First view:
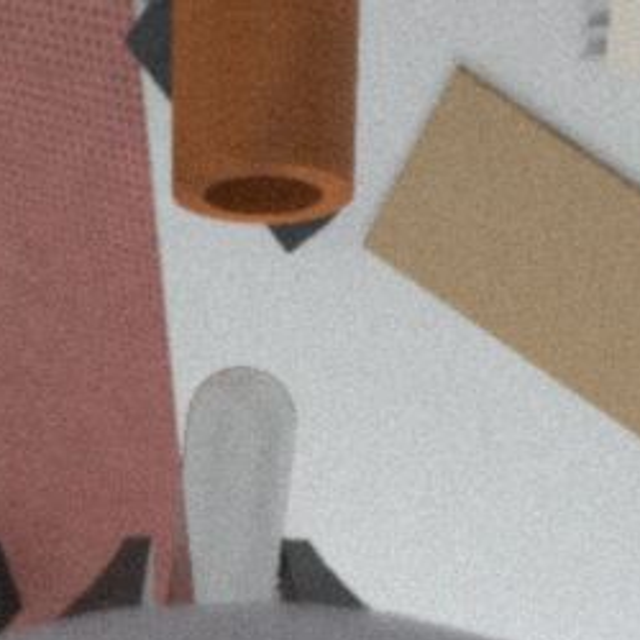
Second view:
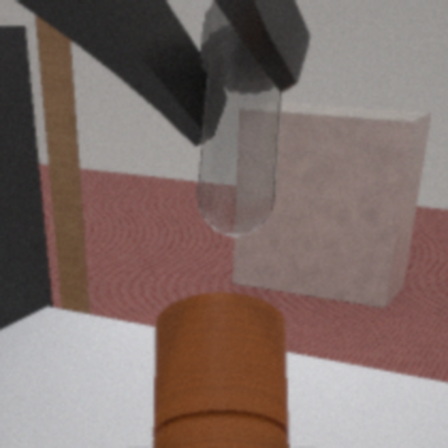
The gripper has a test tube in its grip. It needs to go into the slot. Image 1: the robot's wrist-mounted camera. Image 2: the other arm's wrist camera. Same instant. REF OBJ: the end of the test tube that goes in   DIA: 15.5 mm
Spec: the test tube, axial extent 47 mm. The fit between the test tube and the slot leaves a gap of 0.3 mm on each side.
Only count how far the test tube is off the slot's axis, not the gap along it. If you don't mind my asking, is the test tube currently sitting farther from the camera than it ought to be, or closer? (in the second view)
farther
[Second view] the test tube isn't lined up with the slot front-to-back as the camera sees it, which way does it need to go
forward, toward the camera
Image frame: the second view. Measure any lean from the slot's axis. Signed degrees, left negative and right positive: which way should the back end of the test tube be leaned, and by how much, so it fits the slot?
-4°
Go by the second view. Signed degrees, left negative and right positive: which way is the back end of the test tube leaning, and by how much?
+4°
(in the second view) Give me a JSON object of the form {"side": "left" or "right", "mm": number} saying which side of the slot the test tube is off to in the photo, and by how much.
{"side": "right", "mm": 2.7}
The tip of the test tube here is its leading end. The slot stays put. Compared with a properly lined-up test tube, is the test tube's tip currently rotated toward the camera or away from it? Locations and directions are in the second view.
The tip is rotated 4° away from the camera.
